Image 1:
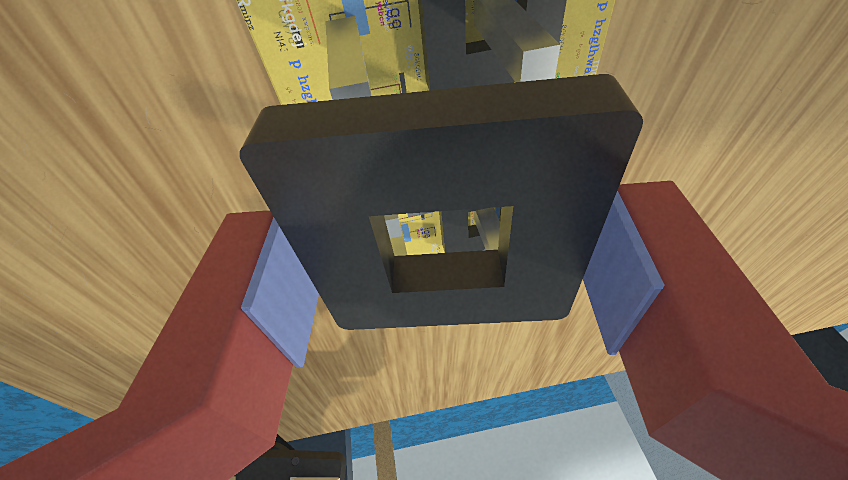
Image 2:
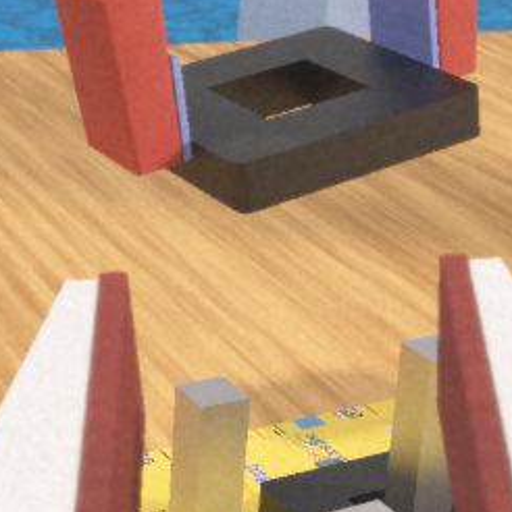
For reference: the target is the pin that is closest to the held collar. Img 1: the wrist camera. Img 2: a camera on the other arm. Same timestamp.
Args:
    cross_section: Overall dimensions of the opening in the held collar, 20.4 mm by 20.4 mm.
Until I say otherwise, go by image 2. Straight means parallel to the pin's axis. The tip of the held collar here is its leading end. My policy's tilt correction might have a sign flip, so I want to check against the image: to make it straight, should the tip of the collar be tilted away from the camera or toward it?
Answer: The tip should be tilted toward the camera.
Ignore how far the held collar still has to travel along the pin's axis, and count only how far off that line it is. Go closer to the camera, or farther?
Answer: Closer.
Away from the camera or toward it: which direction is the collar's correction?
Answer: Toward the camera.
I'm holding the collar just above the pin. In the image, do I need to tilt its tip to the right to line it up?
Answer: No
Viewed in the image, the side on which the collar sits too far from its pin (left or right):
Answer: Right
